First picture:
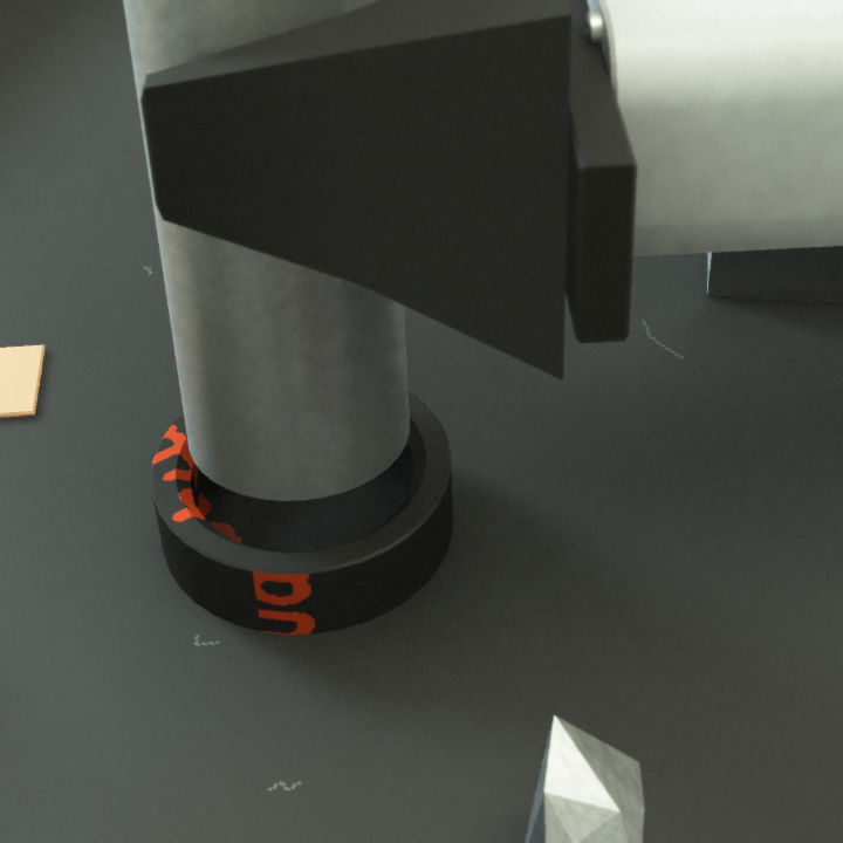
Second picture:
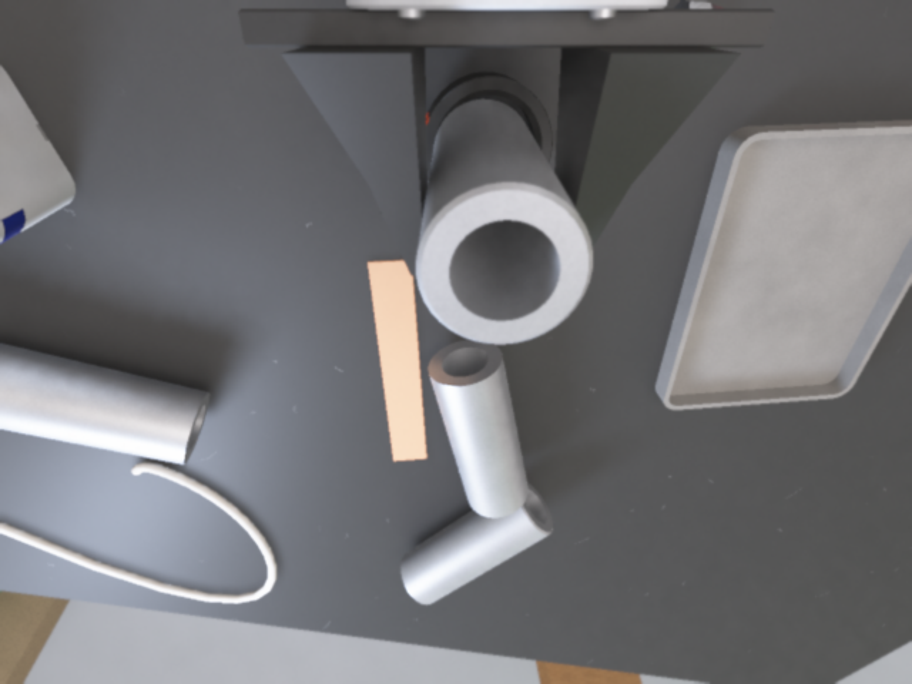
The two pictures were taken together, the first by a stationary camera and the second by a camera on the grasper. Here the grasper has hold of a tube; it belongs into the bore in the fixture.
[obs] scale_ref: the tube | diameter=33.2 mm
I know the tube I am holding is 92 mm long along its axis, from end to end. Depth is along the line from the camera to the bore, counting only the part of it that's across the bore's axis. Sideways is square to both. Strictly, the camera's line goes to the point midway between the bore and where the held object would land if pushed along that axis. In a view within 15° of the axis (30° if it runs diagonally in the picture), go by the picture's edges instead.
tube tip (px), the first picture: [299, 429]
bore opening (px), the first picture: [301, 461]
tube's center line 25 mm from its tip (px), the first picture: [285, 289]
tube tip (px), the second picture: [482, 153]
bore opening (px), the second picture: [488, 150]
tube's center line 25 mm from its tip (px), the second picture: [486, 174]
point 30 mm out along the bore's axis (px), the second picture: [502, 174]
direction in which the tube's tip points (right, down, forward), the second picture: [0.00, -0.57, 0.82]
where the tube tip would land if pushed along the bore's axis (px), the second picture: [481, 150]
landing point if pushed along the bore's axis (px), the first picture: [301, 450]
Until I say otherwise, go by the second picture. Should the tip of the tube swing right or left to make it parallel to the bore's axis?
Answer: left
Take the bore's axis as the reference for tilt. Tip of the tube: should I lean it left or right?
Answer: Left.
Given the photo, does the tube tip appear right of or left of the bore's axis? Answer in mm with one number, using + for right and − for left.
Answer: -2
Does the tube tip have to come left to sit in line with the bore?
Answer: no
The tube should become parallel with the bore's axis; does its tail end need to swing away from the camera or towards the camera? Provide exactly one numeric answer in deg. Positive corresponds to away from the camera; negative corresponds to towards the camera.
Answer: 3
